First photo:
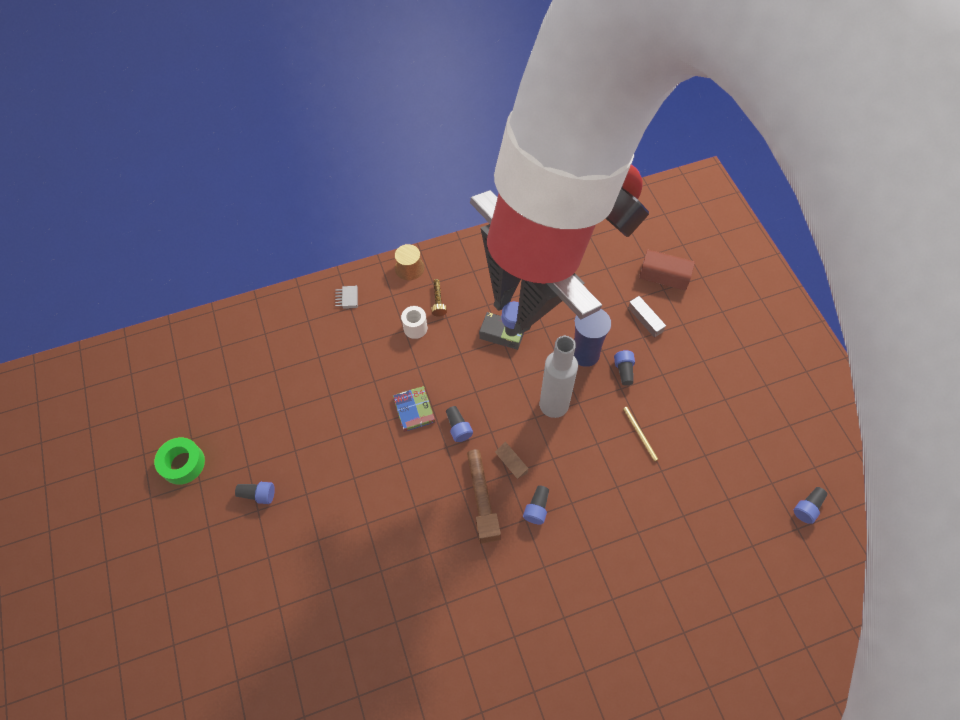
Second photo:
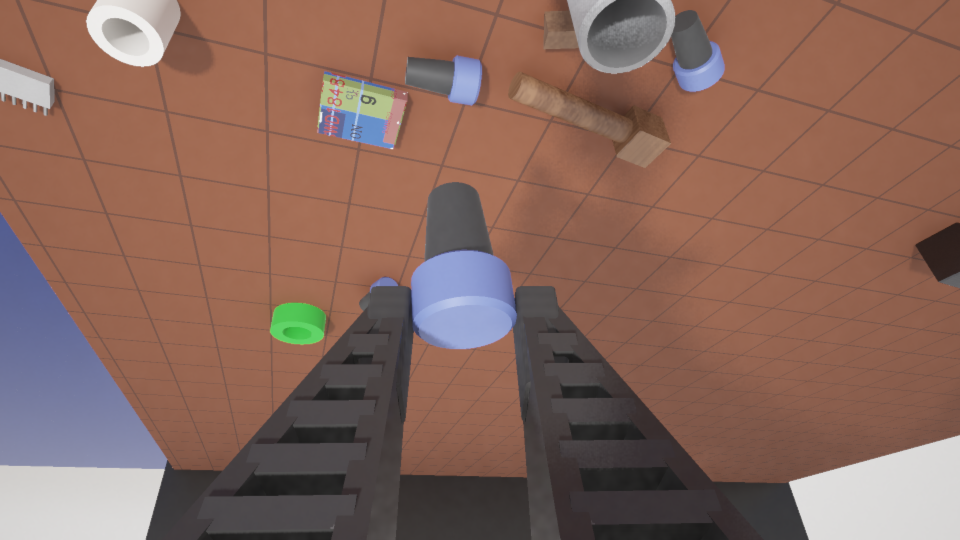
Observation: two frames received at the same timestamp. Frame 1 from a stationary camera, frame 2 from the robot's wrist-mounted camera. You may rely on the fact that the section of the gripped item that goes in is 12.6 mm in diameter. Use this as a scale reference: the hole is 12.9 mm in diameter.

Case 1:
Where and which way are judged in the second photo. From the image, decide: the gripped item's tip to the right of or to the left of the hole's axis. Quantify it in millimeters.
Left, 34.8 mm
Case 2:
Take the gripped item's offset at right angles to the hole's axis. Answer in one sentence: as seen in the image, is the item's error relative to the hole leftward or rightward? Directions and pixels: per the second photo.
Its error is leftward.
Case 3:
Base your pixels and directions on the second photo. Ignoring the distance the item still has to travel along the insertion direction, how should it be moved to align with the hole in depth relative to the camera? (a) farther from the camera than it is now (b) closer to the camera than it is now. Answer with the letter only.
b
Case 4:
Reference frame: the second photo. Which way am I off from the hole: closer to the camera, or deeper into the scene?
Deeper into the scene.
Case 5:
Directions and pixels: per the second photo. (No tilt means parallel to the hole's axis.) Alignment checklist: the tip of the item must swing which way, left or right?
right
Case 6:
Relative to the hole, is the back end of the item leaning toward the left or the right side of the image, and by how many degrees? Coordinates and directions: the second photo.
Toward the right side, 3 degrees
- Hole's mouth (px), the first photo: [565, 344]
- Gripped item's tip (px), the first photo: [511, 330]
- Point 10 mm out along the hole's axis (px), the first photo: [566, 337]
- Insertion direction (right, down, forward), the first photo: [0.01, 0.46, 0.89]
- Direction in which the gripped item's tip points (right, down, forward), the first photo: [-0.03, 0.43, 0.90]
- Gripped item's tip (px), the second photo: [453, 200]
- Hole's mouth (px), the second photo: [626, 33]
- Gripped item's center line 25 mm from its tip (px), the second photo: [463, 310]
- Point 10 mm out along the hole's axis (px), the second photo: [639, 71]
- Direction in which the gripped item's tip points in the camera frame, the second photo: [-0.10, -0.83, 0.55]
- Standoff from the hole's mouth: 10.2 mm
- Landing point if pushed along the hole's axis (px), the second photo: [452, 163]
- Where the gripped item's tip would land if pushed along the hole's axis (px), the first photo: [511, 337]
